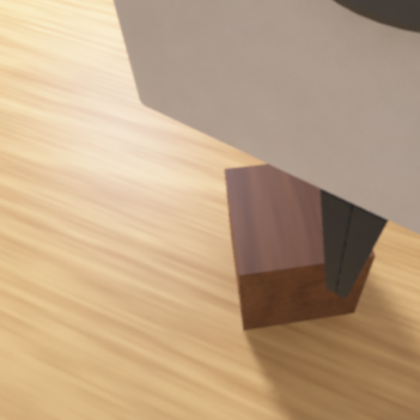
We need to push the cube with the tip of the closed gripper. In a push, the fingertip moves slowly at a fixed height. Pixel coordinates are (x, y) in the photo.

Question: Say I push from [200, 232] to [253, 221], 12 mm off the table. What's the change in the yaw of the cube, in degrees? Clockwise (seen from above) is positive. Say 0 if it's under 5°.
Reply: 25

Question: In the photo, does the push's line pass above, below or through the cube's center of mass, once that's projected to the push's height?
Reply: Above it

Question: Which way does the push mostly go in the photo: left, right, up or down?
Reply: right
